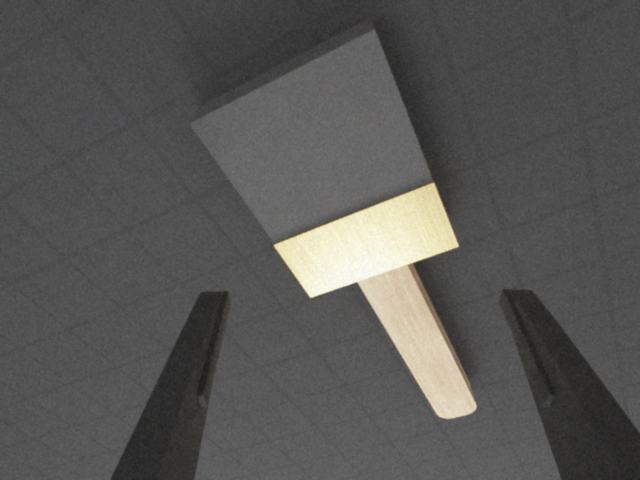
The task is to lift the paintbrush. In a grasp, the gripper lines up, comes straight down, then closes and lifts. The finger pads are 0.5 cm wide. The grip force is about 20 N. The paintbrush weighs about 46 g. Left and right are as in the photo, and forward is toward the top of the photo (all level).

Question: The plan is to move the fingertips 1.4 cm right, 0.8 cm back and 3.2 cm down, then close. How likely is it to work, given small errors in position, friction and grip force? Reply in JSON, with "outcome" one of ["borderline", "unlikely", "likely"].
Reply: {"outcome": "borderline"}

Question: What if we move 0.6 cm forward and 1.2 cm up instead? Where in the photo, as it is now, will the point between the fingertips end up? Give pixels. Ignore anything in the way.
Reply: (368, 314)

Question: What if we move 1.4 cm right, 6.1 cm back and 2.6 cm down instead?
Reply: (385, 355)

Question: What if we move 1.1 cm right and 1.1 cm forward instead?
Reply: (408, 267)
